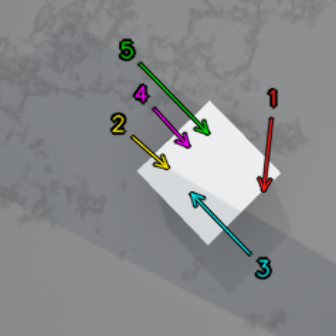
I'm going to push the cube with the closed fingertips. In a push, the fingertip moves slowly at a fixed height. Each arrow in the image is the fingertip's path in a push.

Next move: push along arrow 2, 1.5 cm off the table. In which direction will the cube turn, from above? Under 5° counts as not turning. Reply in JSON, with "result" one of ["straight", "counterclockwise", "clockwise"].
{"result": "counterclockwise"}
